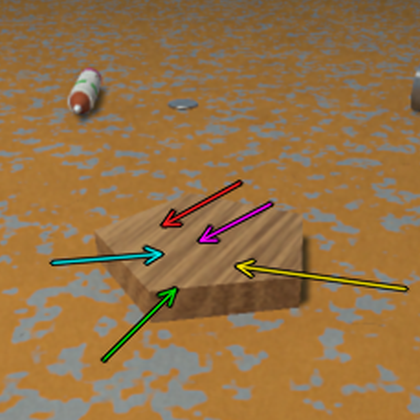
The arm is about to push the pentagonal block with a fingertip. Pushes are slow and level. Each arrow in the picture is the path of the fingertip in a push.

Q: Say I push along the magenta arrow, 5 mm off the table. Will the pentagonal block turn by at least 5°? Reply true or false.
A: true

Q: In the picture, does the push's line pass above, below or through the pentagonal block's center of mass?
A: Above it

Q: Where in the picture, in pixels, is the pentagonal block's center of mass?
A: (207, 251)

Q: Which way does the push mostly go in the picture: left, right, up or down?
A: left

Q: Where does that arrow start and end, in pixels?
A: From (270, 203) to (200, 240)
